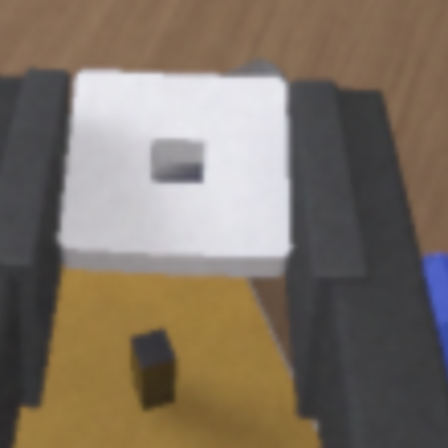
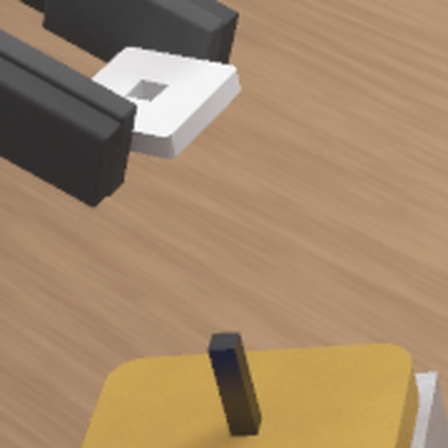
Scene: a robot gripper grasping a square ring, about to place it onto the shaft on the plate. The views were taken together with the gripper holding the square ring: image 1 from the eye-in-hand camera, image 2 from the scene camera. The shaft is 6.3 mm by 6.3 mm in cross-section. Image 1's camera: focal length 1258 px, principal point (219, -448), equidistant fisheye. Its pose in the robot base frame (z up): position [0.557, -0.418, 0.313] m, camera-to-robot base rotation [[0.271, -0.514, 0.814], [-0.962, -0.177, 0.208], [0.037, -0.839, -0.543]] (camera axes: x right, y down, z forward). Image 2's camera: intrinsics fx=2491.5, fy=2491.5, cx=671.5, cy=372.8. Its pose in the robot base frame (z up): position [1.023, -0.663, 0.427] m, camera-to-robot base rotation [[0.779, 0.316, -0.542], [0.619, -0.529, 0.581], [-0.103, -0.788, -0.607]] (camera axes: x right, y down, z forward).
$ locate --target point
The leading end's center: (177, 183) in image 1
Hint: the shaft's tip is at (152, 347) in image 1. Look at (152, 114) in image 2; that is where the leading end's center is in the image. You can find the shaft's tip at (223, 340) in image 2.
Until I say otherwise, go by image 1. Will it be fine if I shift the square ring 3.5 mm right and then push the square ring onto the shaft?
No. That move goes the wrong way. Tilt the square ring's top 3° toward the camera, pivoting on its leading end. Turn it 21° counterclockwise, as seen from its top. Move the square ring 3.5 mm left. Then push it straight on.
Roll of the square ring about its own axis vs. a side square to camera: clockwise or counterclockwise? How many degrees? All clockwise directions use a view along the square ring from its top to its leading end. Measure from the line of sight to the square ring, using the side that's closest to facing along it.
0°
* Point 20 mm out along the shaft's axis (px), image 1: (152, 305)
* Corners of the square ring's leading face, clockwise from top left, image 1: (78, 93), (281, 101), (286, 277), (61, 269)
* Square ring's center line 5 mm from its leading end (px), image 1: (177, 164)
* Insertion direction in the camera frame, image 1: [-0.04, 0.84, 0.54]
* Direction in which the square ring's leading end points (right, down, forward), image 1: [-0.04, 0.86, 0.50]
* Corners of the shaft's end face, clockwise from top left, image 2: (212, 333), (239, 331), (234, 348), (207, 350)
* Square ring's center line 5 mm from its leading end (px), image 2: (147, 93)
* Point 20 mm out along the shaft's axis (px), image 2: (204, 269)
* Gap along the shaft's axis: 62.7 mm
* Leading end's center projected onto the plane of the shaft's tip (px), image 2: (216, 349)
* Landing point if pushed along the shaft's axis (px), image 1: (173, 347)
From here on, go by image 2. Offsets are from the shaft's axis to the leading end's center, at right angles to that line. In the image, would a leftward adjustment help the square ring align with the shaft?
No
